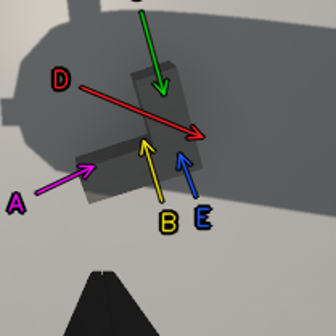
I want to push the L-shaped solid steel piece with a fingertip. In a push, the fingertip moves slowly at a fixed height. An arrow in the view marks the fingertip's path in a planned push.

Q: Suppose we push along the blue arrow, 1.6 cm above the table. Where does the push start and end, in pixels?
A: From [195, 196] to [180, 154]

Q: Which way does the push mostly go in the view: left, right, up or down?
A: up

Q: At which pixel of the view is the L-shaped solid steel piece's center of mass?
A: [145, 142]

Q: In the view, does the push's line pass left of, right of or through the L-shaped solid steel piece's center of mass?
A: Right of it

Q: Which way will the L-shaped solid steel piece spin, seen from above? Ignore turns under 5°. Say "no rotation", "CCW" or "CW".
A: CCW
